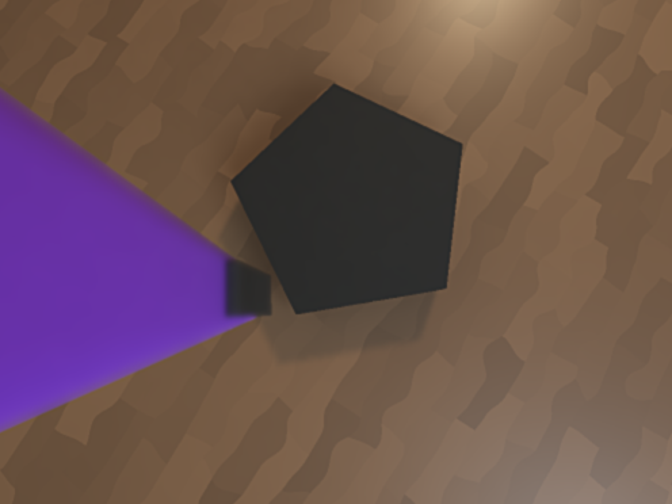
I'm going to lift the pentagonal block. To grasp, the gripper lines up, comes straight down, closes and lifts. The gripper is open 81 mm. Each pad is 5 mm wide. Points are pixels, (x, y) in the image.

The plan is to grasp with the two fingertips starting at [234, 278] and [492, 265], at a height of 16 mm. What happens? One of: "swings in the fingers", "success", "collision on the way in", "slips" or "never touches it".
success
